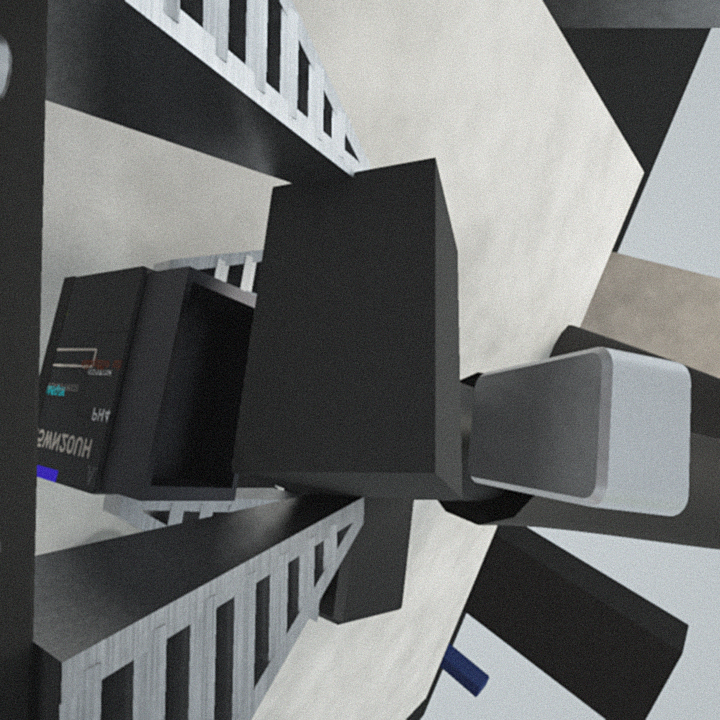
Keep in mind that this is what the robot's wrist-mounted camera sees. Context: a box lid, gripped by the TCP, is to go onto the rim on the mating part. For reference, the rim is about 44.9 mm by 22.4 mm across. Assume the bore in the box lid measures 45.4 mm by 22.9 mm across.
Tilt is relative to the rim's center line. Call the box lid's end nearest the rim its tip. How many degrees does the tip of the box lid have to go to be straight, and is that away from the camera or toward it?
17.2°, away from the camera

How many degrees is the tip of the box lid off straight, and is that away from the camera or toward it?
17.2°, toward the camera

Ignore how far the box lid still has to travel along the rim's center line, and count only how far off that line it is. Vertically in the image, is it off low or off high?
High

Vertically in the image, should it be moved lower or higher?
Lower

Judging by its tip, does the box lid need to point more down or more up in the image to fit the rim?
up

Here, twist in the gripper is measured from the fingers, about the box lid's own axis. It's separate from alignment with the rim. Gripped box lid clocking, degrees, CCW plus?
-20.5°

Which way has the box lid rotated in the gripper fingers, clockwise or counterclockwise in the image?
Clockwise

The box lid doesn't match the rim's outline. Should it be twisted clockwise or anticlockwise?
anticlockwise

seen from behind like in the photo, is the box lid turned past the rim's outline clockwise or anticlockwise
clockwise

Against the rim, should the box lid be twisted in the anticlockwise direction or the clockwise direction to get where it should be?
anticlockwise
